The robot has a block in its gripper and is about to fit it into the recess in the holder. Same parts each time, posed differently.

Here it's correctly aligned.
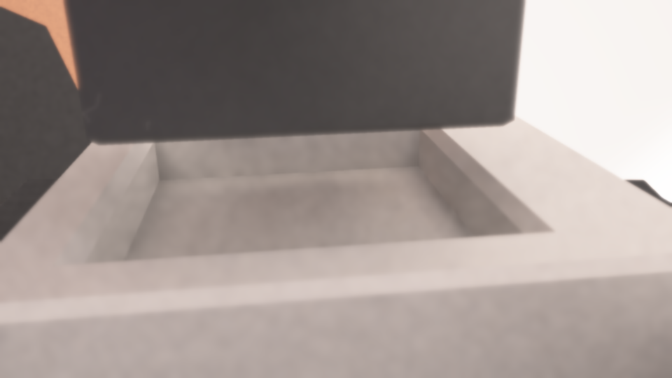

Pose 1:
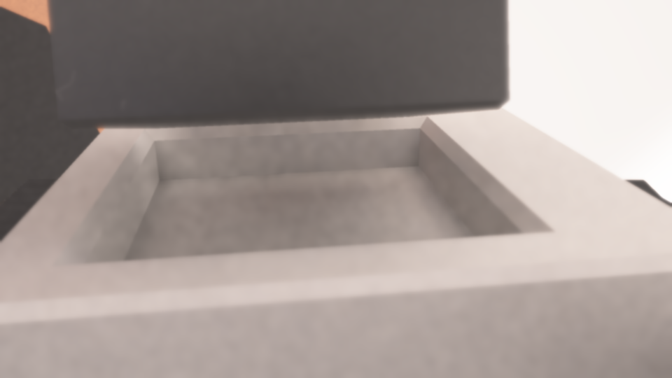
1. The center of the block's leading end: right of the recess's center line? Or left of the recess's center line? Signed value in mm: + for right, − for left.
-1
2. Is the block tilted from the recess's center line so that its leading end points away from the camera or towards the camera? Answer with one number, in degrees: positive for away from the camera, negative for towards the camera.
-15

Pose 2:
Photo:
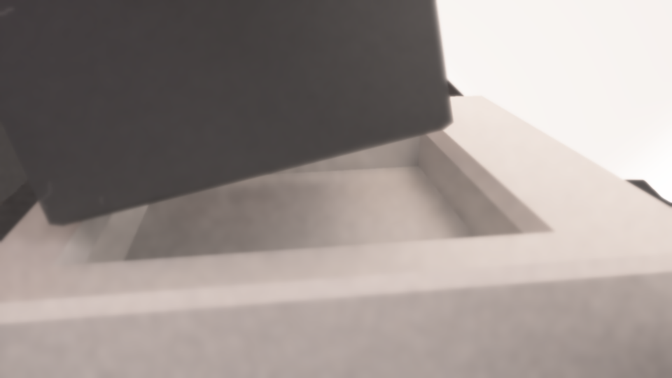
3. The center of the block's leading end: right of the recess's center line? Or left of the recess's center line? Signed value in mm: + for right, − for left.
-7
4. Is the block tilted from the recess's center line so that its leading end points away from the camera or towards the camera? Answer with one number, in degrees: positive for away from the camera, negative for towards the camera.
2

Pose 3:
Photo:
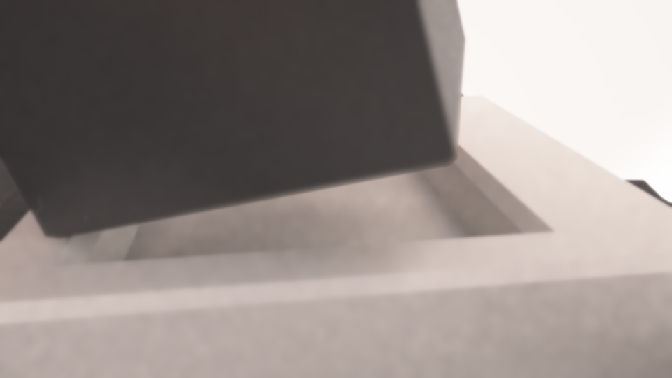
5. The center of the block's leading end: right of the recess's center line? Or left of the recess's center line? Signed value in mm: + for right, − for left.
-1
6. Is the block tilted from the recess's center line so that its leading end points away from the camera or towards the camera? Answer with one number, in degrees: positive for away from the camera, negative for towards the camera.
1

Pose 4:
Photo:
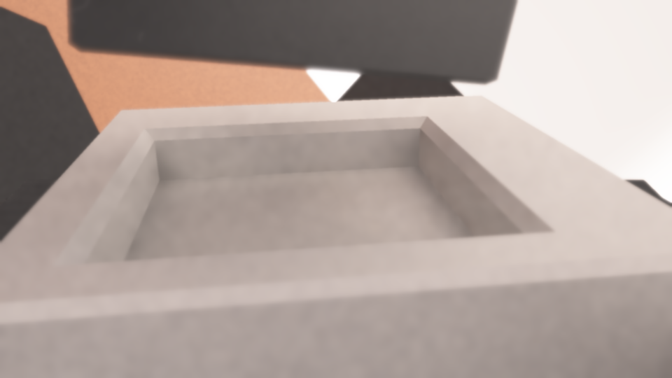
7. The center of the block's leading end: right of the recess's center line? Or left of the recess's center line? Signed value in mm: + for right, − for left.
-4
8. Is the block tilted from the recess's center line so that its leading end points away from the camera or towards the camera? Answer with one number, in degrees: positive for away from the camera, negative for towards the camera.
3

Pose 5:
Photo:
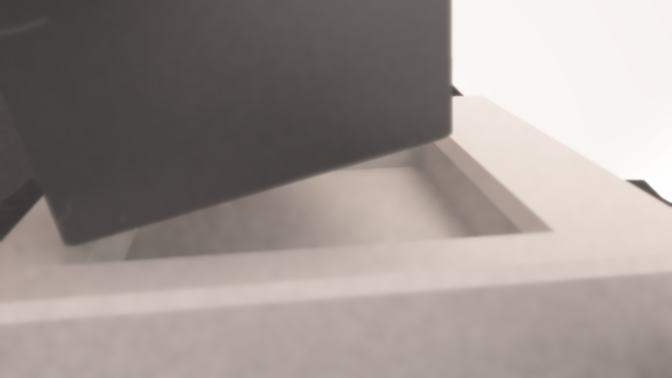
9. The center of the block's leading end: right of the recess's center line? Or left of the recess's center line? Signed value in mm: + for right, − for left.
-10
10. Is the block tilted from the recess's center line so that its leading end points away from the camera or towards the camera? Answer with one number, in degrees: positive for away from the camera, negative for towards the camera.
9

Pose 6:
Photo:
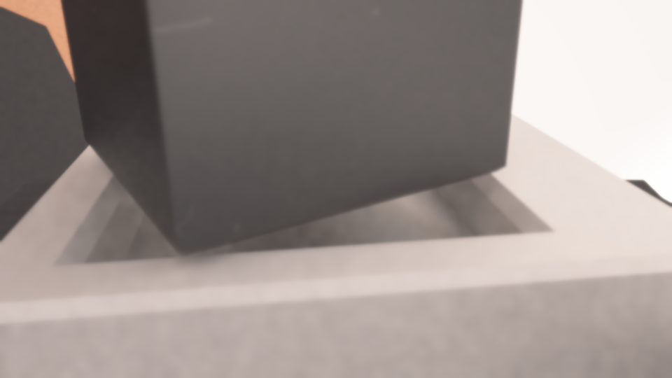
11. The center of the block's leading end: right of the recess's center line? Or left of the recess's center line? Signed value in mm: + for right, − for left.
-3
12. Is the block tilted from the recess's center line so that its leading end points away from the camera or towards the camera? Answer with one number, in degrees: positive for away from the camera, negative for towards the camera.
1

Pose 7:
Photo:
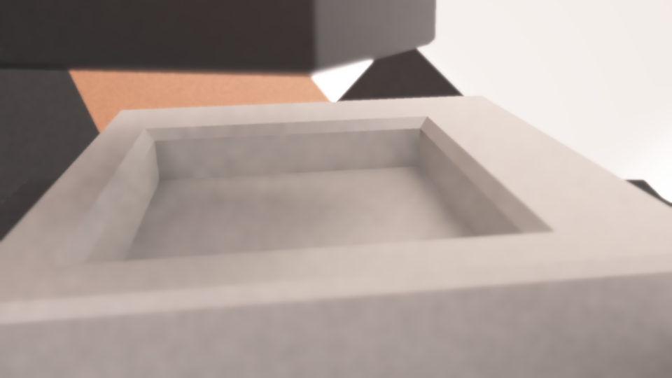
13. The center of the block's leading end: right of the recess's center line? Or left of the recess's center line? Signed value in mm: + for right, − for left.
-9
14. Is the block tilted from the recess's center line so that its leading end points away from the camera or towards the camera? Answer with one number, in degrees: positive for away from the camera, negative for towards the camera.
-4
